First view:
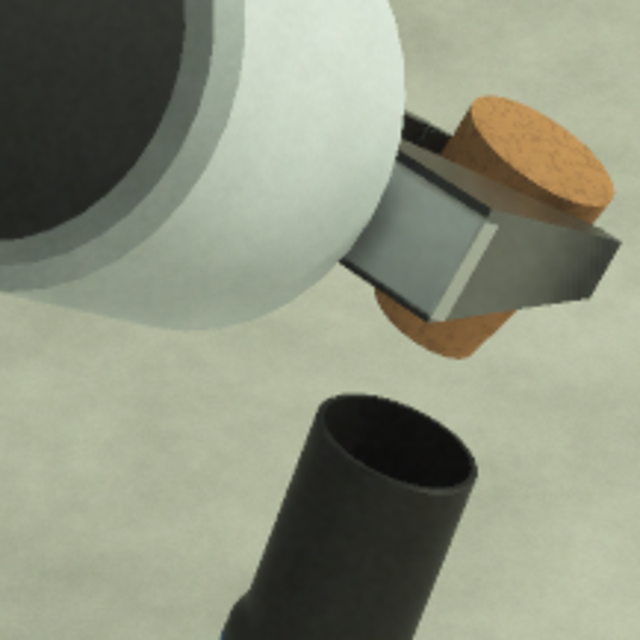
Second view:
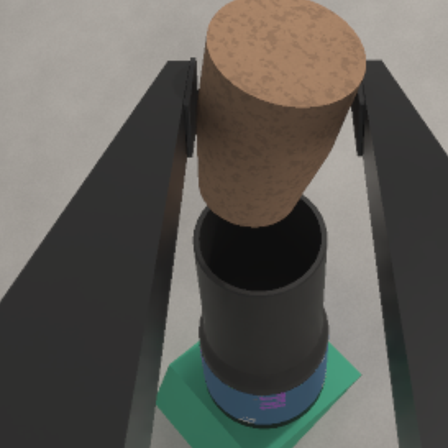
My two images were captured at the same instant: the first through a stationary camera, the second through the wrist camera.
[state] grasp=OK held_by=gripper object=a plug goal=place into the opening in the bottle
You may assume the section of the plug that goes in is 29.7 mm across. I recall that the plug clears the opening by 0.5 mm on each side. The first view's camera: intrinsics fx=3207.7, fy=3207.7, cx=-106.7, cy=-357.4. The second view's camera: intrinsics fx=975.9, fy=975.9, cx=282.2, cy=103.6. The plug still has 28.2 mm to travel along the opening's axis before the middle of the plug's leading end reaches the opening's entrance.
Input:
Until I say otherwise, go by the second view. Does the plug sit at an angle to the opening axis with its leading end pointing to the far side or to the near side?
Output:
Near side
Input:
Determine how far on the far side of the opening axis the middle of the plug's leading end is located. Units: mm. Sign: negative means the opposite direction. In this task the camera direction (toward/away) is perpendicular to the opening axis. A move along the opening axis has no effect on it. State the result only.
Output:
-4.0
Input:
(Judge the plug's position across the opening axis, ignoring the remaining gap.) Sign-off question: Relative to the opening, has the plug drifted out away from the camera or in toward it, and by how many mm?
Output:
In toward the camera, 4.0 mm
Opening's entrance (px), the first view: [397, 441]
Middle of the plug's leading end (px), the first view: [424, 318]
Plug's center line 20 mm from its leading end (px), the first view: [478, 241]
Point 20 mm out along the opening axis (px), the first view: [430, 355]
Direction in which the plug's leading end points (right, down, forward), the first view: [-0.46, 0.81, 0.35]
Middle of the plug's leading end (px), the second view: [248, 185]
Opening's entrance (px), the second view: [260, 236]
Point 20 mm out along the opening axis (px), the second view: [258, 191]
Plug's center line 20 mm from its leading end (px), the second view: [264, 127]
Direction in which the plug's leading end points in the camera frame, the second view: [-0.20, 0.68, 0.71]
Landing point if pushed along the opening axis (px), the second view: [251, 250]
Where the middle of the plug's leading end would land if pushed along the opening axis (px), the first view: [377, 439]
